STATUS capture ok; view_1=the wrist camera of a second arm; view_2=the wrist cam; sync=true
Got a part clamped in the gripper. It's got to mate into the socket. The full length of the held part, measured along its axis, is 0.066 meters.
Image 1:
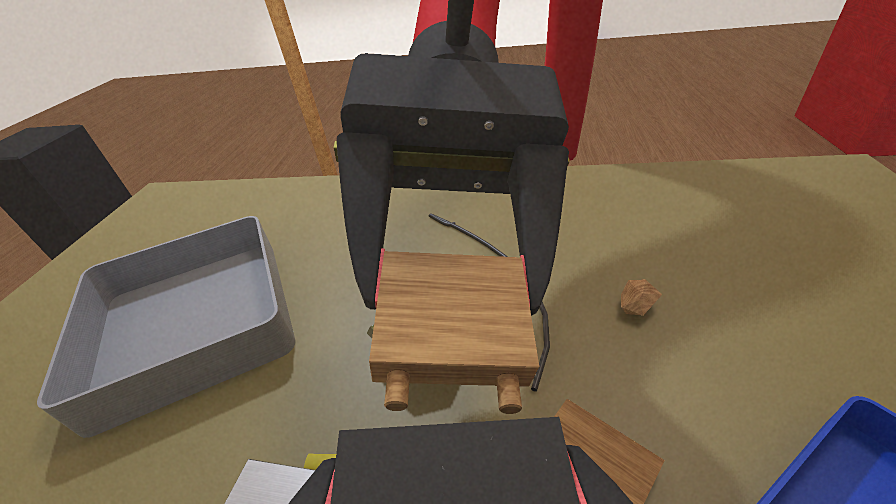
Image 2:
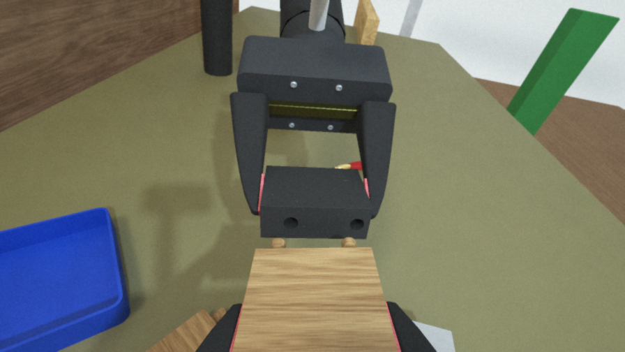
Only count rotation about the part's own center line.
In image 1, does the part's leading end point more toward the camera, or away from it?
toward
